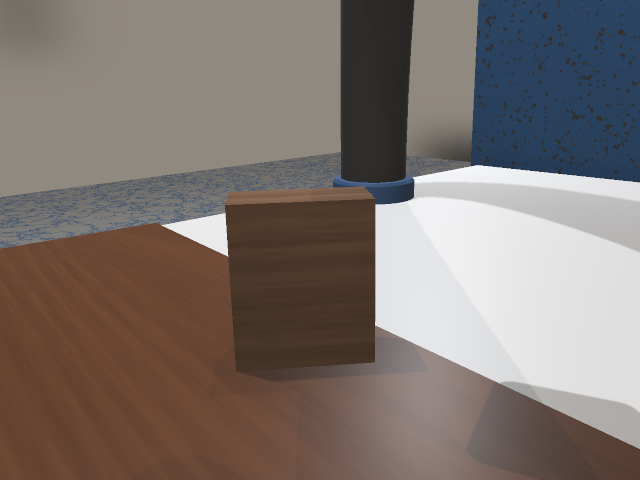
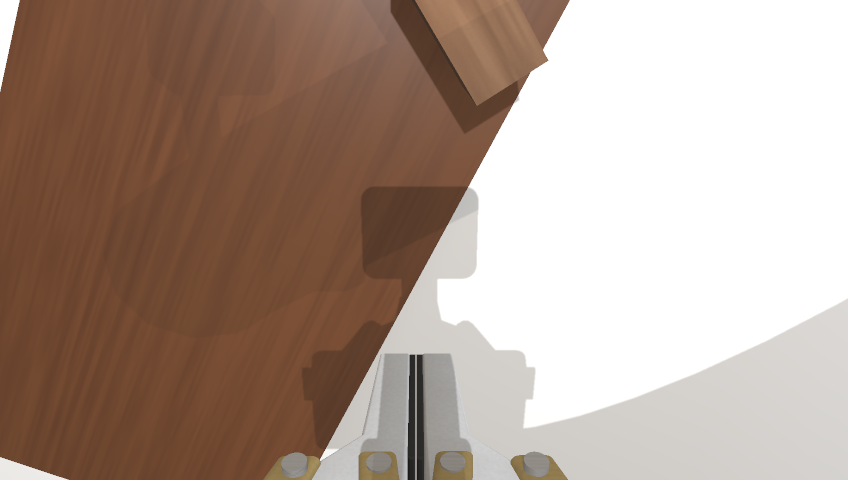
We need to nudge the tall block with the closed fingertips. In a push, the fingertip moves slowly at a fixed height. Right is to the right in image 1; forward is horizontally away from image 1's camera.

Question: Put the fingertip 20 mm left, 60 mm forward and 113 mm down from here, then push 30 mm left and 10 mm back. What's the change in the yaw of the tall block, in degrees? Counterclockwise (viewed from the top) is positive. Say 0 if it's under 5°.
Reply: -22
